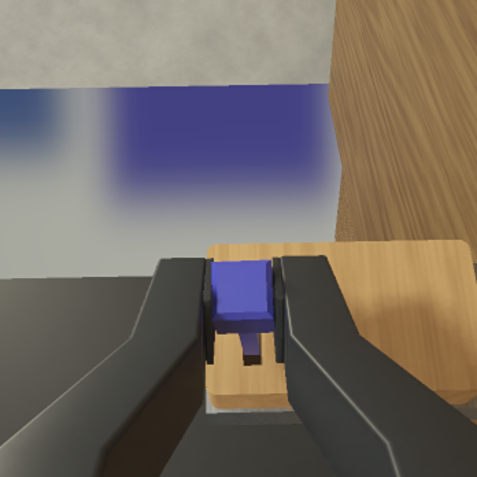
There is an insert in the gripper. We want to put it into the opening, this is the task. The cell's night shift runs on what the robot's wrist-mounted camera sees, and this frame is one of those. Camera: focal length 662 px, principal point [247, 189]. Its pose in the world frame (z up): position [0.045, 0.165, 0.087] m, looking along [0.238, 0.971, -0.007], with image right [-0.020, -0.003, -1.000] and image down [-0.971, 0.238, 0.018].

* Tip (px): [251, 338]
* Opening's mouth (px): [252, 347]
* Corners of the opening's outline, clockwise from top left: [242, 330], [261, 329], [262, 365], [243, 365]
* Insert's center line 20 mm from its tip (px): [247, 314]
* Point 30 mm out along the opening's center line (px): [252, 308]
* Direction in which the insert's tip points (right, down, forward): [0.05, 0.43, 0.90]

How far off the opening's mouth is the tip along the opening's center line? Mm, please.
Unclear from nearly end-on: about 0 to 16 mm. A side view would settle it.
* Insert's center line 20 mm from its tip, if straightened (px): [252, 310]
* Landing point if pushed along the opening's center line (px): [251, 350]

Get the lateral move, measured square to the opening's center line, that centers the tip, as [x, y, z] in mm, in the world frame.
[0.7, 0.2, -0.2]

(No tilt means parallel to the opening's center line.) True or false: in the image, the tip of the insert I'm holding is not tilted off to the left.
True

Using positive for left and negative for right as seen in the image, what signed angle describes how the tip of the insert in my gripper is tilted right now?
-2.8°

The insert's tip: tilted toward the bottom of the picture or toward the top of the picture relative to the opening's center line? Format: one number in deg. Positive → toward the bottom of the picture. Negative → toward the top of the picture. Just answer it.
-2.3

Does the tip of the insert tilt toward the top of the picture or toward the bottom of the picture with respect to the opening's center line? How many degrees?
2.3 degrees up

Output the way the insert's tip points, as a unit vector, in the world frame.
[-0.20, 0.98, -0.05]

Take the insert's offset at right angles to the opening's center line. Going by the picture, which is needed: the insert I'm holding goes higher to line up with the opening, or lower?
higher

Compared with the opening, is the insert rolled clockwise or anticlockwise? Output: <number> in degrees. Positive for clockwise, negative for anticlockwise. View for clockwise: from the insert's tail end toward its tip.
0.0
